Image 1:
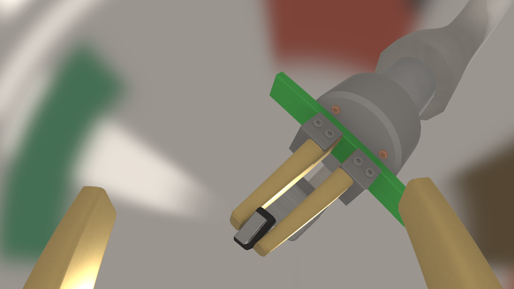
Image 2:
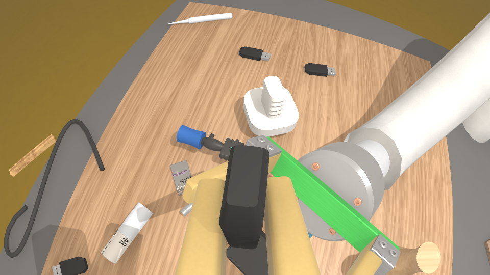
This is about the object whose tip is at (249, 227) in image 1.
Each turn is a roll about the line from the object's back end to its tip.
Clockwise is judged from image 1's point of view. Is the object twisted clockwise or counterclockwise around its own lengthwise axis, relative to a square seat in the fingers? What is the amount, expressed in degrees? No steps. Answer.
Counterclockwise, 8.2°
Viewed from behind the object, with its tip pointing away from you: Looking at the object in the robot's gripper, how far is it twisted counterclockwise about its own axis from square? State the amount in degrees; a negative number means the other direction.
-8.2
